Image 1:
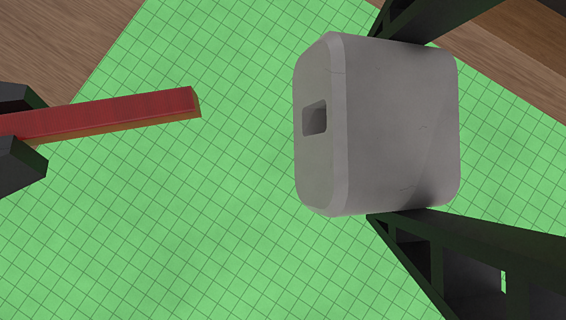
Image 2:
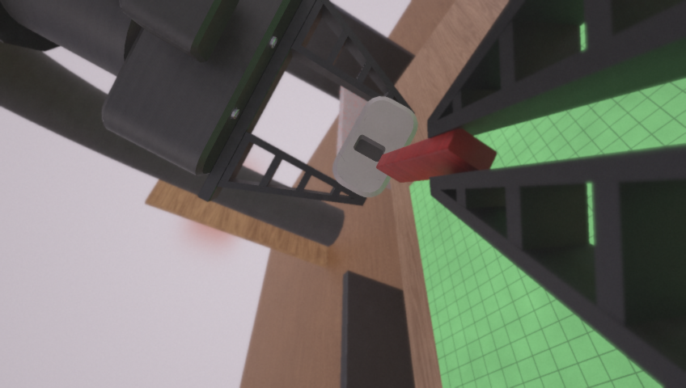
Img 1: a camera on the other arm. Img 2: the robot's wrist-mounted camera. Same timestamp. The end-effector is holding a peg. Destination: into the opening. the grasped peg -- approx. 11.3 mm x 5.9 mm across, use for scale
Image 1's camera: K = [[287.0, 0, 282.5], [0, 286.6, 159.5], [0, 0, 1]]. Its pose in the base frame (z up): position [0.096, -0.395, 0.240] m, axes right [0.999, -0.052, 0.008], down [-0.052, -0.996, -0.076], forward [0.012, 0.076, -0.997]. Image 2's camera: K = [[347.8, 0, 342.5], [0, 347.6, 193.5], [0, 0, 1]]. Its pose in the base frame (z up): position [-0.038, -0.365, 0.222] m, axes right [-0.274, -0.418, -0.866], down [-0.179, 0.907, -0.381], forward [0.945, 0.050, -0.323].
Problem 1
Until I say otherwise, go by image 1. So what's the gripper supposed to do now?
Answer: Tilt the peg's tail end 12 deg toward the top of the picture and 11 deg to the near side, pivoting on its tip. Shift the peg 2.9 mm toward the bottom of the picture and 11.9 mm to the near side. Then push it straight in.

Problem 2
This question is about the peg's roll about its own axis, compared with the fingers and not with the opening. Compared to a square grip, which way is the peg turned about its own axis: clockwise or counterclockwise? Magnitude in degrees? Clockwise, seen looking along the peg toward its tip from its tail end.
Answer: 32 deg clockwise

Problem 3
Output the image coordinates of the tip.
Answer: x=196, y=102

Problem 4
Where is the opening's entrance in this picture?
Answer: x=313, y=119

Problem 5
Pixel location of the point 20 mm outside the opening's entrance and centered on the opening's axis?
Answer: x=230, y=116

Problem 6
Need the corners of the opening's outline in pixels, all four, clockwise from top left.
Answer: x=301, y=108, x=326, y=97, x=326, y=131, x=302, y=137

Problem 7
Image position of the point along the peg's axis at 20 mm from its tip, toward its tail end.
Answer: x=110, y=116

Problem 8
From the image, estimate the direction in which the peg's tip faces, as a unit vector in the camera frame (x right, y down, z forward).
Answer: [0.97, -0.19, 0.14]

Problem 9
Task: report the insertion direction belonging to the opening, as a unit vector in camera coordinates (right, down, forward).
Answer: [0.93, -0.02, 0.36]

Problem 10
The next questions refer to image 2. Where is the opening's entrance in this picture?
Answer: x=369, y=148

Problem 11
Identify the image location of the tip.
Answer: x=392, y=168

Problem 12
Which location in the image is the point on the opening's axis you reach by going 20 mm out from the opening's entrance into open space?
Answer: x=371, y=143

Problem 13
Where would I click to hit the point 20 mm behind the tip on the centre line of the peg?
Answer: x=416, y=163

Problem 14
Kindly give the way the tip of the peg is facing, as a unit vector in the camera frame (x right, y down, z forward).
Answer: [-0.23, 0.01, 0.97]

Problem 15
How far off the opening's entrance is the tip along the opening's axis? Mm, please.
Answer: 26.1 mm

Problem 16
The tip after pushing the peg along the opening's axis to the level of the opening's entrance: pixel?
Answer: x=386, y=170

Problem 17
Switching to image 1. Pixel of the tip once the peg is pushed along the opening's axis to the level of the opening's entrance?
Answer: x=294, y=107

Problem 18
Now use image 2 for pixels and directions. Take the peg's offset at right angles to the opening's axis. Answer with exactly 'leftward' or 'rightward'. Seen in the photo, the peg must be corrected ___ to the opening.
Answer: leftward

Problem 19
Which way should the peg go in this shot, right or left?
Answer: It should go left.
